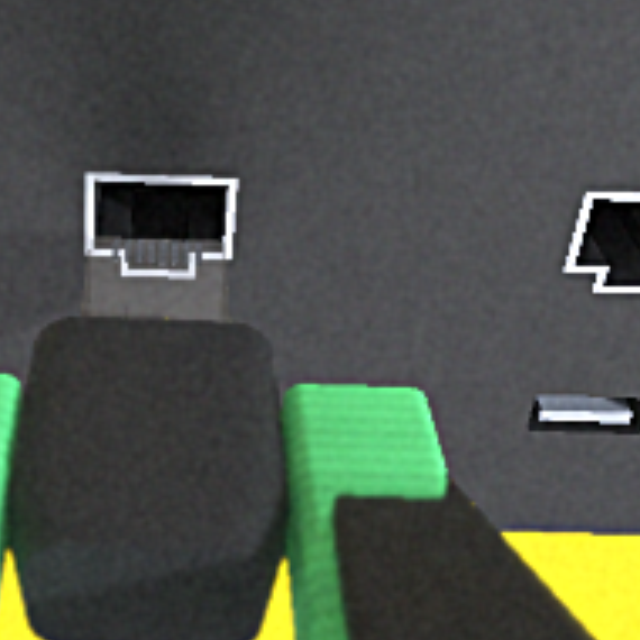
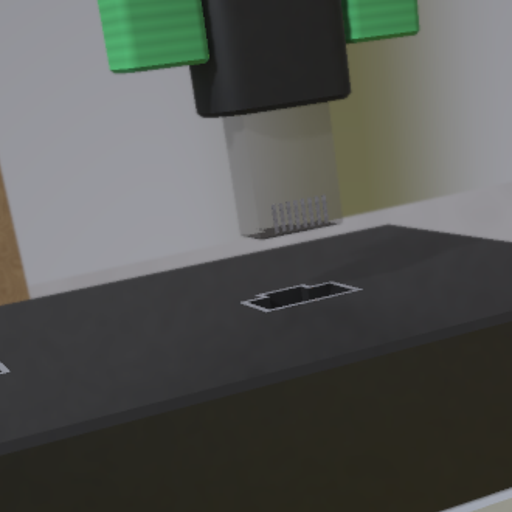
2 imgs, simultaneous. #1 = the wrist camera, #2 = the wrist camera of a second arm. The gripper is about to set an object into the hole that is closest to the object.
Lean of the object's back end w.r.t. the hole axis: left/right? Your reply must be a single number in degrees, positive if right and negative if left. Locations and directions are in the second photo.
0.0
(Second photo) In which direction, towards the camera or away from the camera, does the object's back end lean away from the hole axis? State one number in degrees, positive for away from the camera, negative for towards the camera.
0.0
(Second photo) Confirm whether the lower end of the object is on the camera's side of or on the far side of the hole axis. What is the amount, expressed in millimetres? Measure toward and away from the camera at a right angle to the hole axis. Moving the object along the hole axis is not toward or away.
far side, 0.3 mm
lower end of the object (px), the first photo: [156, 270]
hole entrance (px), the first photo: [160, 217]
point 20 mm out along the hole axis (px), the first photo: [155, 347]
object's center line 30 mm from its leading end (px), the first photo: [148, 521]
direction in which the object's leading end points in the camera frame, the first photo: [0.01, -0.57, 0.82]
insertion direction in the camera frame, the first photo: [0.01, -0.57, 0.82]
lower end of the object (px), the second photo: [291, 229]
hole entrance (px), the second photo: [300, 296]
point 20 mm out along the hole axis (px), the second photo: [278, 138]
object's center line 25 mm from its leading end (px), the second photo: [262, 21]
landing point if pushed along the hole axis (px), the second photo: [300, 295]
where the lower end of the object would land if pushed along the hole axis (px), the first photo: [158, 219]
